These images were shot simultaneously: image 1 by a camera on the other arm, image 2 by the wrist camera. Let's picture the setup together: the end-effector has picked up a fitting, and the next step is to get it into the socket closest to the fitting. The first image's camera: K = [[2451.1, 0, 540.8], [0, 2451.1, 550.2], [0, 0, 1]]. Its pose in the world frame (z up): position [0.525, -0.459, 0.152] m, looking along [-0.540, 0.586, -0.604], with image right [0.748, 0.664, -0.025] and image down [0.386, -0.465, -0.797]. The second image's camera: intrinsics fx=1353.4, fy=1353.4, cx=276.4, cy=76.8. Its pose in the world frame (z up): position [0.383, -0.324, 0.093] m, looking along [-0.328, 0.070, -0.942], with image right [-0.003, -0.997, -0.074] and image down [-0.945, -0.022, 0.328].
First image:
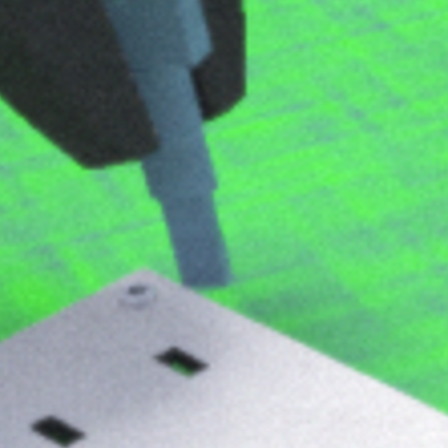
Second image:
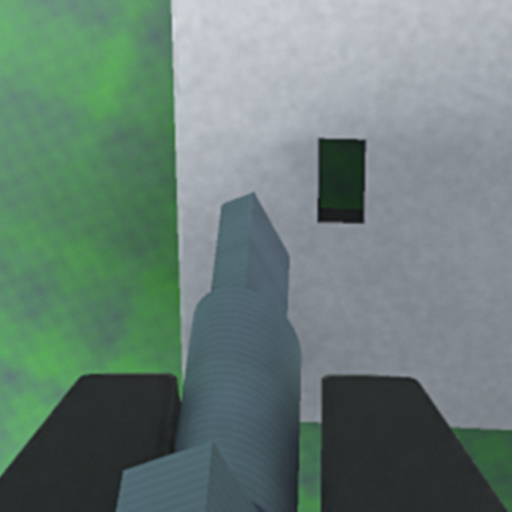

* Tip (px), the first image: [208, 283]

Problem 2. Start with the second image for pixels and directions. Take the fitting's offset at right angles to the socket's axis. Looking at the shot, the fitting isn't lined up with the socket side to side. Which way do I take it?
Right

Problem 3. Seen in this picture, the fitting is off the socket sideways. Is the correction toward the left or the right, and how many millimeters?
Toward the right, 5 mm

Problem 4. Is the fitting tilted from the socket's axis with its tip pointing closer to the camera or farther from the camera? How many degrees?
Closer, 8.2°

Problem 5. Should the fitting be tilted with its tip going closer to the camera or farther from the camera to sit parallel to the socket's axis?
Farther
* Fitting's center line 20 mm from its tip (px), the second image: [237, 464]
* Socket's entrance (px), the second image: [341, 181]
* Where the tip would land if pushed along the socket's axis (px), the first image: [215, 342]
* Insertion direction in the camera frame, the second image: [0.07, -0.33, 0.94]

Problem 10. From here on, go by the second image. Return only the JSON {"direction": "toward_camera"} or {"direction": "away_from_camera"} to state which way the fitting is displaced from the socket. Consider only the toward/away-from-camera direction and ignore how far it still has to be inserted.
{"direction": "away_from_camera"}

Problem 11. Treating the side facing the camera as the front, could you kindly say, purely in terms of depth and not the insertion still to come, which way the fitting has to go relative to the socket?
Toward the front
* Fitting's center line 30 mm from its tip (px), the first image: [136, 15]
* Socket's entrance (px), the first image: [181, 362]
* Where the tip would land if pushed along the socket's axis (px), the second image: [266, 179]
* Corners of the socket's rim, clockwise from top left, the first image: [153, 358], [173, 347], [209, 365], [189, 377]

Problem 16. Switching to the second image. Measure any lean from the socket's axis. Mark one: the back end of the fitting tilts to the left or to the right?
right

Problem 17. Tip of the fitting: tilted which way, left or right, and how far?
3.4° to the left
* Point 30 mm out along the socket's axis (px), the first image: [147, 106]
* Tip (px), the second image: [256, 228]

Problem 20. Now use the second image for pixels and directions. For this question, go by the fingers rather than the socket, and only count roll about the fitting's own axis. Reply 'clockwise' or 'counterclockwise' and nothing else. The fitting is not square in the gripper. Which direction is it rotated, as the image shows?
counterclockwise

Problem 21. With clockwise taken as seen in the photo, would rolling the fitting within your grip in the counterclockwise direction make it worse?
Yes

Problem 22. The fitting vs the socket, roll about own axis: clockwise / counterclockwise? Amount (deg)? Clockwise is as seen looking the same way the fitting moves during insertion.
Counterclockwise, 24.6°

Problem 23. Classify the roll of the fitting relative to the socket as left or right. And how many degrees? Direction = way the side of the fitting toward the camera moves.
Left, 24.6°
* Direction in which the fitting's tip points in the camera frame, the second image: [0.03, -0.47, 0.88]
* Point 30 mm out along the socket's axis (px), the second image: [322, 449]

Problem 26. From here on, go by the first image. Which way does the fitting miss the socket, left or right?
right

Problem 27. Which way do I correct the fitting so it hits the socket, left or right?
left
